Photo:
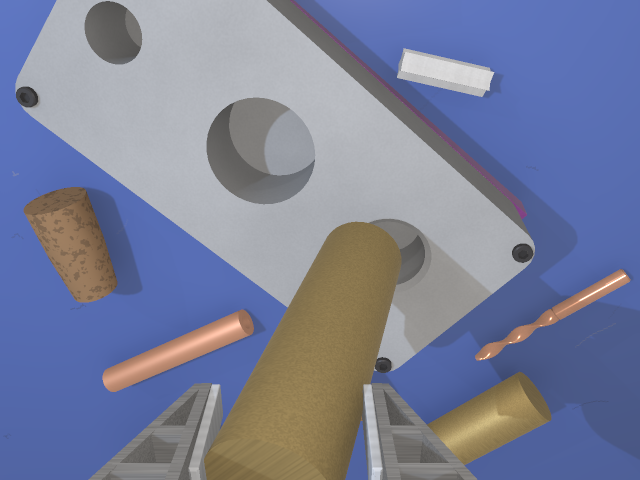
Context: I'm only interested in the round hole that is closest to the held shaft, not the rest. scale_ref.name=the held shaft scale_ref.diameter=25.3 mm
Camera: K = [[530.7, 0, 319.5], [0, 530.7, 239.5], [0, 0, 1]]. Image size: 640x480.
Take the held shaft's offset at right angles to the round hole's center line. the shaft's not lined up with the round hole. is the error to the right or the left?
to the left
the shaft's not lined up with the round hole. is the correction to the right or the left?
to the right
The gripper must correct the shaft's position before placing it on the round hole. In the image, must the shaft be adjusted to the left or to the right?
To the right
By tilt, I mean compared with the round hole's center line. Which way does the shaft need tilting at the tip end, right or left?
Left
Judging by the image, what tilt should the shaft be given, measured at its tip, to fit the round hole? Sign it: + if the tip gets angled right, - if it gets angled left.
-8.5°
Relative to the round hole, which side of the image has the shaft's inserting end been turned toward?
Right
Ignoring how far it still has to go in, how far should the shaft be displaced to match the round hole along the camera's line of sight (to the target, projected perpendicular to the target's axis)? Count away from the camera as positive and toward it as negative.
+8.3 mm
